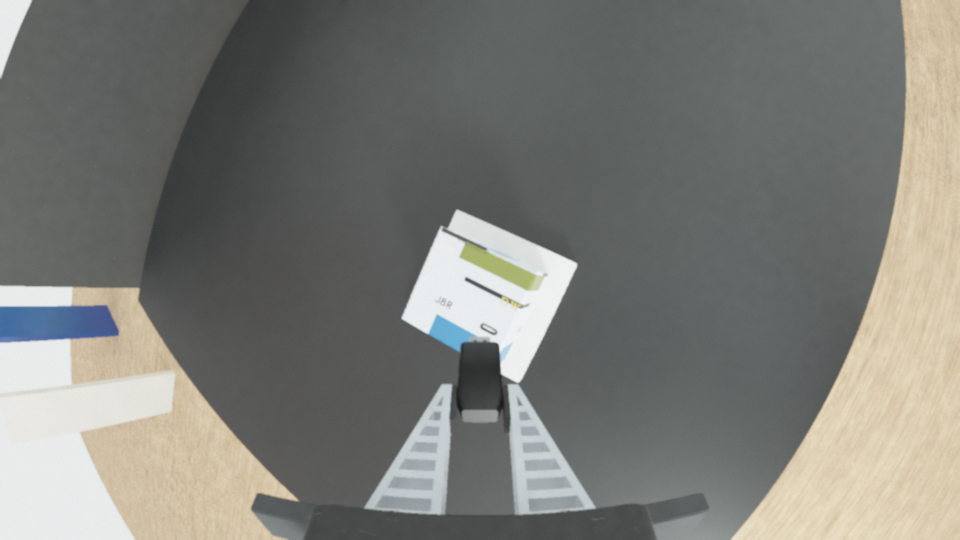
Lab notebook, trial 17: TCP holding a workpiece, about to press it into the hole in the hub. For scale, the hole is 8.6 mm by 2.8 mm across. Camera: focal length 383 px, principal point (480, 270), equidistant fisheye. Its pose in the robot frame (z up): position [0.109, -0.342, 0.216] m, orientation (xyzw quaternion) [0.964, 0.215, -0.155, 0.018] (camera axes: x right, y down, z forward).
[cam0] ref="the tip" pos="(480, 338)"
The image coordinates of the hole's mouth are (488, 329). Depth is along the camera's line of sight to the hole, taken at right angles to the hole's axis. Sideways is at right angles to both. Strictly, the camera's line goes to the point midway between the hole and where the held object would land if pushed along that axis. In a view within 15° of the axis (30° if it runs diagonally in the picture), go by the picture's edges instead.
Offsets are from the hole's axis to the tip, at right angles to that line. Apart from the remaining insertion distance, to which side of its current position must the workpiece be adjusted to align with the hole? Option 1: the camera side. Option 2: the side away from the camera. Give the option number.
2

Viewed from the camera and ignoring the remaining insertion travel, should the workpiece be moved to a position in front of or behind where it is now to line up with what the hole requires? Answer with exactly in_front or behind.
behind

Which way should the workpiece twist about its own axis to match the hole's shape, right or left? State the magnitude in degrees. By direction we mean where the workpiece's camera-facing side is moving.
Right, 21°

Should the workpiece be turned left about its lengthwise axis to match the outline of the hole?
No

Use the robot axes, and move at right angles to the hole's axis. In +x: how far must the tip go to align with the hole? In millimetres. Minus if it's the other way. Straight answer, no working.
-4.7

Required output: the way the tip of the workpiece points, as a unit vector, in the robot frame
[-0.44, 0.30, -0.84]

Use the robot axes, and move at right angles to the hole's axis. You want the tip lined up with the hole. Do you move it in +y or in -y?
-y

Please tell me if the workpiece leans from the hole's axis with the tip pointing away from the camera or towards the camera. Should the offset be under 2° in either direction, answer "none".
Away

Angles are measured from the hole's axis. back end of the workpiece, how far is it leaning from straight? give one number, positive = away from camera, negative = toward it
-4°

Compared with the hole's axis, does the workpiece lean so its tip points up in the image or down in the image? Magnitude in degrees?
Up, 32°

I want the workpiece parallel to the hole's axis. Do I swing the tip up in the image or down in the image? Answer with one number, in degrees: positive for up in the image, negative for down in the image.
-32

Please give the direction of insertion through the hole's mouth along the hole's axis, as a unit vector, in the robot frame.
[0.00, 0.00, -1.00]
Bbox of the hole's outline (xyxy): [480, 323, 497, 335]
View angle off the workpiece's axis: 36°
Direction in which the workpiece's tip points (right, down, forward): [0.00, -0.43, 0.90]
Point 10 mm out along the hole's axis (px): (482, 331)
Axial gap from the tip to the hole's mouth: 29.1 mm
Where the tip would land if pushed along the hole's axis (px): (499, 329)
